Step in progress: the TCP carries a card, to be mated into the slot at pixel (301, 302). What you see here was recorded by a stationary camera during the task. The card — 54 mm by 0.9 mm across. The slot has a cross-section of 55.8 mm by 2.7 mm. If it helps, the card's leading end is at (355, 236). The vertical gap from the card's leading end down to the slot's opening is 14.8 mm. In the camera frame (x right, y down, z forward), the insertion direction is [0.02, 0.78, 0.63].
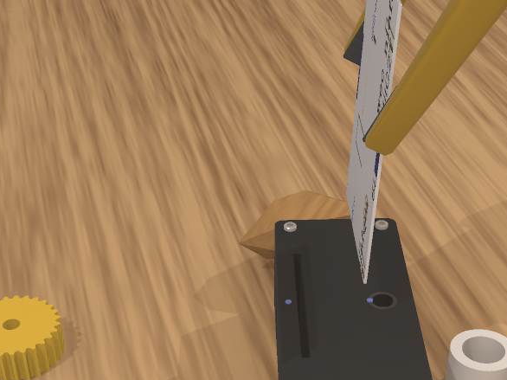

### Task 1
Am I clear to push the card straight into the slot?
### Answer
Not yet. Swing the card's top 3° left, pivoting on its tip. Shift the card 16.6 mm left and 17.1 mm toward the camera. Then slide it straight in.
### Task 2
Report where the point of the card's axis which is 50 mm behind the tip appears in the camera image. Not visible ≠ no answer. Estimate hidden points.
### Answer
(372, 92)
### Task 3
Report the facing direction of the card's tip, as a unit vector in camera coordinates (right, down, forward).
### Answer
[-0.02, 0.79, 0.62]
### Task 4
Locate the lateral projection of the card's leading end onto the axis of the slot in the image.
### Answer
(302, 264)
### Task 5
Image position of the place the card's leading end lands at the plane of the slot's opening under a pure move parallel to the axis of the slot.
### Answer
(353, 273)
